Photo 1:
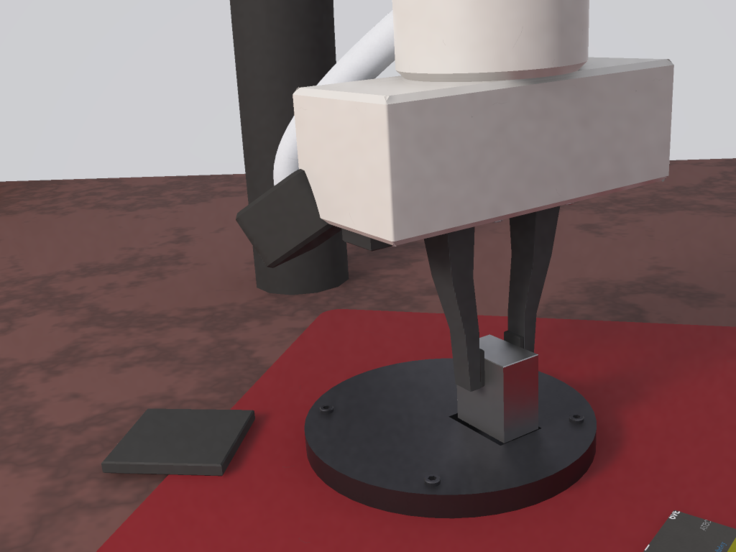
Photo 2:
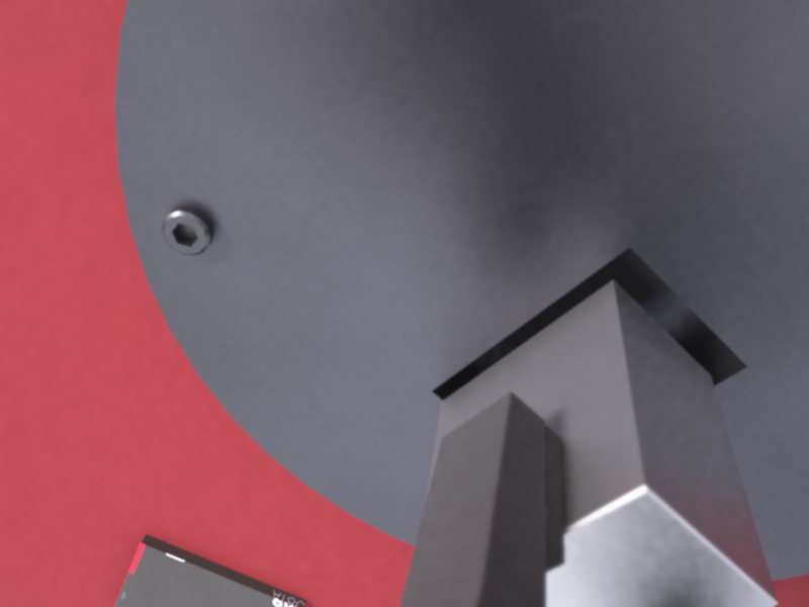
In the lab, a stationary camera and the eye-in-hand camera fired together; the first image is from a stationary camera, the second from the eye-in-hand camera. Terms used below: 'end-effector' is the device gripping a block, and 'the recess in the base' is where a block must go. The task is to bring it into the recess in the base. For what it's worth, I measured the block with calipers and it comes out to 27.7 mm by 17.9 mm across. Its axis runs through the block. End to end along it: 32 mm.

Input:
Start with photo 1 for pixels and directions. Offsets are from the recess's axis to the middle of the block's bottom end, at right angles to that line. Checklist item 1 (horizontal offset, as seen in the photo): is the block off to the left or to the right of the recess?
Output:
Right

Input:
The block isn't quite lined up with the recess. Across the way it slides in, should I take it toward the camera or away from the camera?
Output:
away
